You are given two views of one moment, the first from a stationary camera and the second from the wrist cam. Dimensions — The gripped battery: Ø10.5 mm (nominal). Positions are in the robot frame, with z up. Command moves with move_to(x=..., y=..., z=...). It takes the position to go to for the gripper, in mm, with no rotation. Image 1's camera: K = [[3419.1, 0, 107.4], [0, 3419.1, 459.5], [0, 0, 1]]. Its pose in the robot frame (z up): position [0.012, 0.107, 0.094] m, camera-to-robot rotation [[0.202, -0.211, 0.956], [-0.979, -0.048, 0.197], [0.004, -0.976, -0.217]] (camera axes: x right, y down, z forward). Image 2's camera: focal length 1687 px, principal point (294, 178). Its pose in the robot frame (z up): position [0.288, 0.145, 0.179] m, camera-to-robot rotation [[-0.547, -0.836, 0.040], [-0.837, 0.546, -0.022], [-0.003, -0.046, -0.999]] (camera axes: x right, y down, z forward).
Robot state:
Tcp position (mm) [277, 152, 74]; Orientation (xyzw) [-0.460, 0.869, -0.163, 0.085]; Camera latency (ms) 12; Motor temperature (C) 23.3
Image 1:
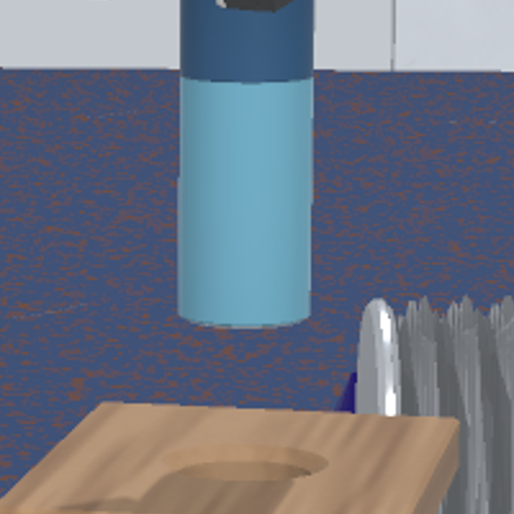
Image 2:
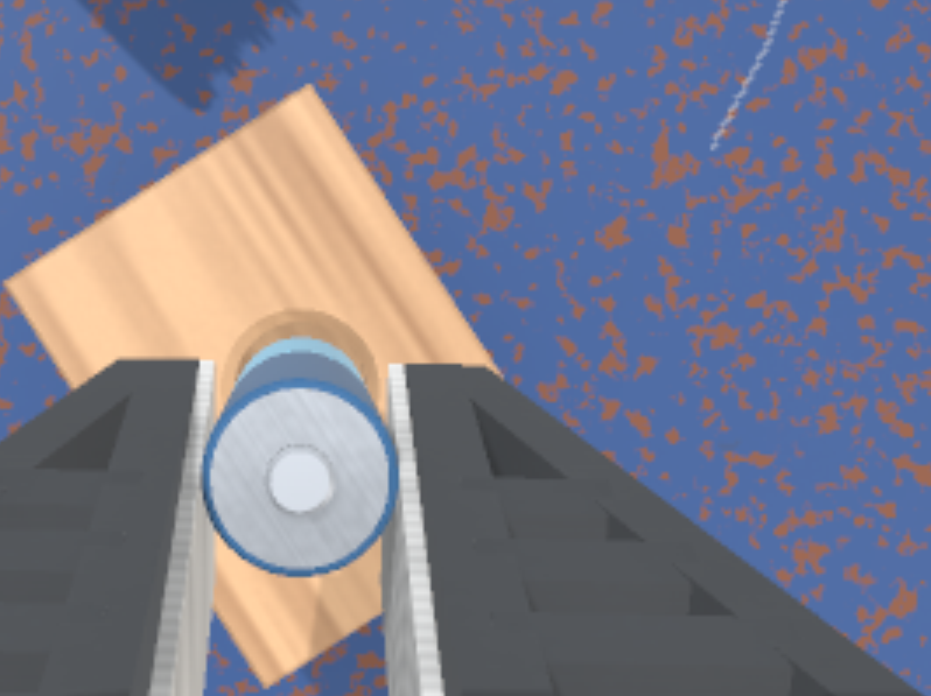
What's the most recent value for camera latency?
12 ms
